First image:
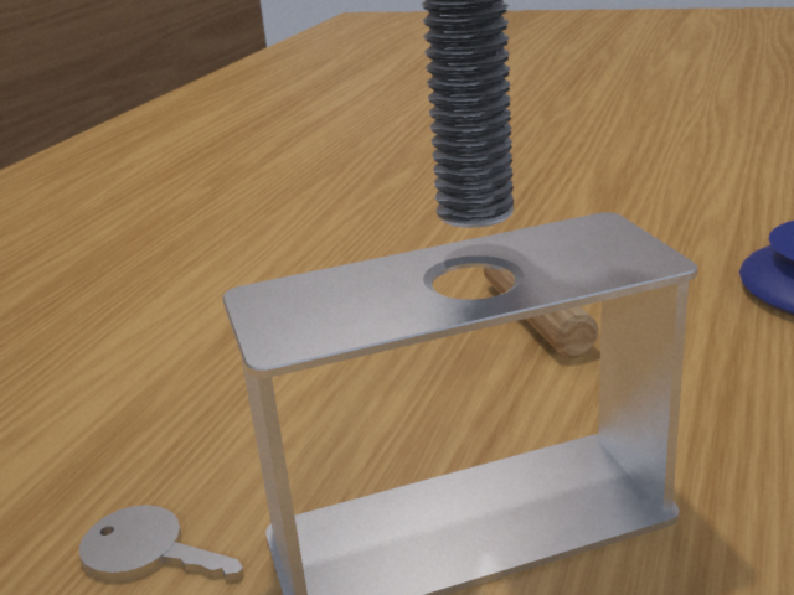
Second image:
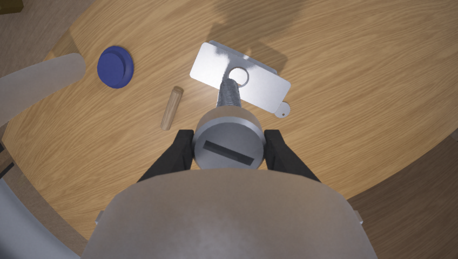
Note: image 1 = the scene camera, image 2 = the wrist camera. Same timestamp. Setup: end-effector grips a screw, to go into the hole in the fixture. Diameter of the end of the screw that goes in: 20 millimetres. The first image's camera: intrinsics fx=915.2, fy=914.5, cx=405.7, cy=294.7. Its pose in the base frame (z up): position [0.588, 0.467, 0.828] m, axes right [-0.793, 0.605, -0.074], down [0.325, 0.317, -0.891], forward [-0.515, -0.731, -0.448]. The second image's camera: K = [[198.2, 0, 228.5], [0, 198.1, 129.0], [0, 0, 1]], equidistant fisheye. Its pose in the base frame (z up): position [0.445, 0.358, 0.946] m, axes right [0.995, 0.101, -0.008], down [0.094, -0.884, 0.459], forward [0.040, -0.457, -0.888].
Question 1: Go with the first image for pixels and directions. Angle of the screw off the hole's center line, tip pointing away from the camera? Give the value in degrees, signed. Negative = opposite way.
0

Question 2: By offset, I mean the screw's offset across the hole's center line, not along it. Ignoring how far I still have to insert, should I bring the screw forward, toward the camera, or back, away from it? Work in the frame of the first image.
I should bring it forward.

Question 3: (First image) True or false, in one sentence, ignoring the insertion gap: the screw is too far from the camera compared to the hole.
True, it is too far from the camera.

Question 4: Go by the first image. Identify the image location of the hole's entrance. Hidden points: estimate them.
(473,276)

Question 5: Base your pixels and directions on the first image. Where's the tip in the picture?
(475,213)

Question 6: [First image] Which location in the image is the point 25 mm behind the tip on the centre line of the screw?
(470,116)

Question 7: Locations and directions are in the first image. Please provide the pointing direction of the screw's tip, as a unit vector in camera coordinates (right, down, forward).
[0.08, 0.89, 0.45]

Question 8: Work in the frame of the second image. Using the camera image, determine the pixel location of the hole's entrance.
(238,77)

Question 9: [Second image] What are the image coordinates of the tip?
(228,86)

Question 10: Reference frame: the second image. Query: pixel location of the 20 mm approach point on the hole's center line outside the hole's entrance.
(239,81)

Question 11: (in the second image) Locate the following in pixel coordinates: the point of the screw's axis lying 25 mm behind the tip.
(228,93)

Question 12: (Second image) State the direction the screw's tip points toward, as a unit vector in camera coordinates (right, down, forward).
[0.00, -0.46, 0.89]

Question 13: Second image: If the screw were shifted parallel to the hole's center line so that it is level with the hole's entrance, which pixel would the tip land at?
(229,84)

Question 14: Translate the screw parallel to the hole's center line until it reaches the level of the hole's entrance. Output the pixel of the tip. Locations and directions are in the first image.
(476,254)
